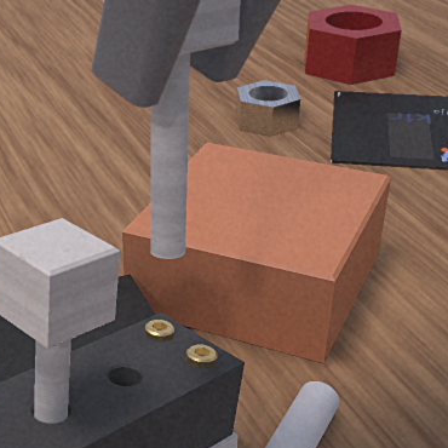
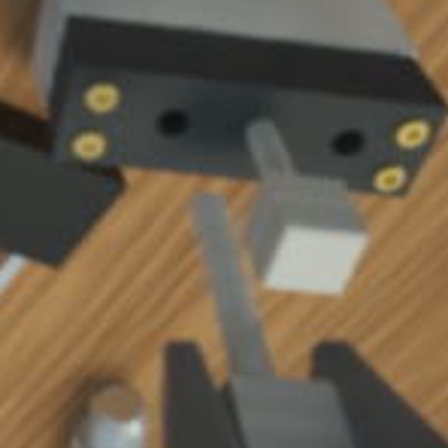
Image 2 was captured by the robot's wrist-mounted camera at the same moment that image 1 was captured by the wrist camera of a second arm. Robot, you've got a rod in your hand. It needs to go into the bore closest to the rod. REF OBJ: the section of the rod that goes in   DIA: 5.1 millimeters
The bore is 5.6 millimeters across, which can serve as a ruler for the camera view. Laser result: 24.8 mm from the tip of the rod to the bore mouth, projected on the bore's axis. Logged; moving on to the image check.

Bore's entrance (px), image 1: (124, 374)
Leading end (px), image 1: (167, 251)
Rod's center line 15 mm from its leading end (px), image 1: (169, 152)
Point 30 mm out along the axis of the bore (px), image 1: (139, 207)
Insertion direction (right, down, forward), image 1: [-0.07, 0.85, 0.53]
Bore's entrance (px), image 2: (173, 124)
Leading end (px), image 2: (207, 203)
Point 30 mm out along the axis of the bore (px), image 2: (211, 259)
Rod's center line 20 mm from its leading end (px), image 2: (240, 329)
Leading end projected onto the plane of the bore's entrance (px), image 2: (175, 97)
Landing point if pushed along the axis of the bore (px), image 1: (153, 388)
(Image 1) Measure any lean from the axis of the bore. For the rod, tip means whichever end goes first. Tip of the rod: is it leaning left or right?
Right.
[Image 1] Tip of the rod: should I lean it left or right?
Left.
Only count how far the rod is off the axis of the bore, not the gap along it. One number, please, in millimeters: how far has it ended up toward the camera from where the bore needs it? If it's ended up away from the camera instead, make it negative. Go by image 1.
+3.1 mm
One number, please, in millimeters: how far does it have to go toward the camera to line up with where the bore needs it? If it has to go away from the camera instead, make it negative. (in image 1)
-3.1 mm
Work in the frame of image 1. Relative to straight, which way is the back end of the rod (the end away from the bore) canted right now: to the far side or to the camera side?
Far side
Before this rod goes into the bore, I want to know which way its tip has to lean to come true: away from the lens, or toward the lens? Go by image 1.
Away from the lens
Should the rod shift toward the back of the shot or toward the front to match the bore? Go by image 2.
Toward the back
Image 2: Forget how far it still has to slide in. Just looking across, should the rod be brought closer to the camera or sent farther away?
farther away
